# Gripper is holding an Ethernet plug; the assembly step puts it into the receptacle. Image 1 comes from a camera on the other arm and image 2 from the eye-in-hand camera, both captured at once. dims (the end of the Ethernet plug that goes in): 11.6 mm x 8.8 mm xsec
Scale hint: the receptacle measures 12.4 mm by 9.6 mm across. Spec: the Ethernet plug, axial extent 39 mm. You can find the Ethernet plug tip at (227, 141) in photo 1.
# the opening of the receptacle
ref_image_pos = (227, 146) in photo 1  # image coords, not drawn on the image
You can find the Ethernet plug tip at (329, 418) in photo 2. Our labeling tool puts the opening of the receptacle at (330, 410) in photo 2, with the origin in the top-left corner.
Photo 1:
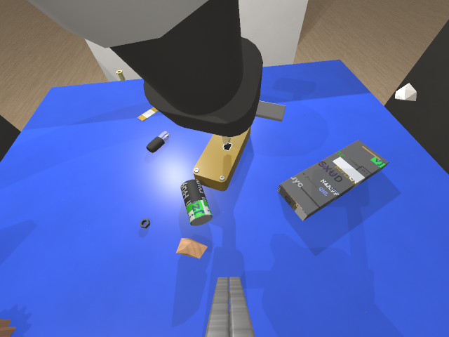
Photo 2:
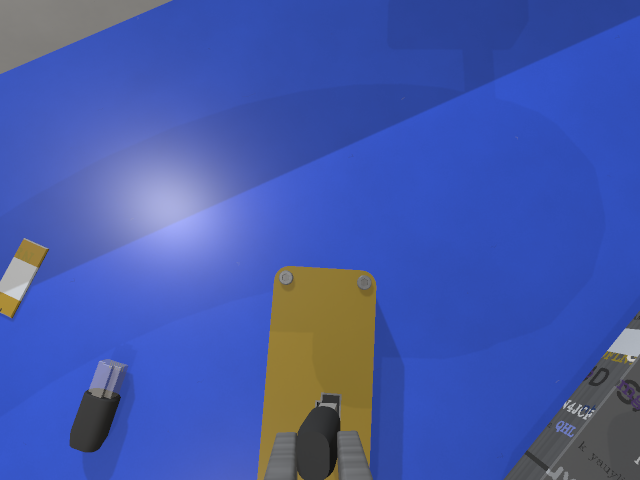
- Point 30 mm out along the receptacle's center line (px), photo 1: (227, 130)
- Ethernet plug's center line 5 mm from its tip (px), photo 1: (226, 138)
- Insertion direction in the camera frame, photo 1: [0.03, 0.57, 0.82]
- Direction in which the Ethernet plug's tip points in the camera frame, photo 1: [0.11, 0.63, 0.77]
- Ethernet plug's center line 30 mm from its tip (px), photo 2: (317, 445)
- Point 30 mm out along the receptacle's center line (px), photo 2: (329, 437)
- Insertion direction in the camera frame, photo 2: [0.05, 0.17, 0.98]
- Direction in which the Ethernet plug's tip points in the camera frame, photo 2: [0.15, 0.21, 0.96]
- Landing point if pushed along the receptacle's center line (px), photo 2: (329, 410)
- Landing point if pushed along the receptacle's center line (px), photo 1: (227, 146)
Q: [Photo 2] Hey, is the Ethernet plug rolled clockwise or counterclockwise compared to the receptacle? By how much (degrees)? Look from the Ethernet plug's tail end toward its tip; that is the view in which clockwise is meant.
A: Counterclockwise, 4.8°
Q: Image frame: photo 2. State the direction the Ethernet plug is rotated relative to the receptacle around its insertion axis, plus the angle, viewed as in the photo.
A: counterclockwise, 4.8°
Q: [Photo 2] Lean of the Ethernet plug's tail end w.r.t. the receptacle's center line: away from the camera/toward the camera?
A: Toward
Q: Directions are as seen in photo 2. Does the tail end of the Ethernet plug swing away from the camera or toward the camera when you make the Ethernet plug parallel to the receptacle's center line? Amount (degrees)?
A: Away, 2.7°
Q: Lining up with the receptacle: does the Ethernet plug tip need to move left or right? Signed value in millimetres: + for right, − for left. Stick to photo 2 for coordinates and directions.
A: 0
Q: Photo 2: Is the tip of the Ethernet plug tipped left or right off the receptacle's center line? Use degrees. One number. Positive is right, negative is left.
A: 6.2
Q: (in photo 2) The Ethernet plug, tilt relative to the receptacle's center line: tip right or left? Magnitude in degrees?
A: Right, 6.2°
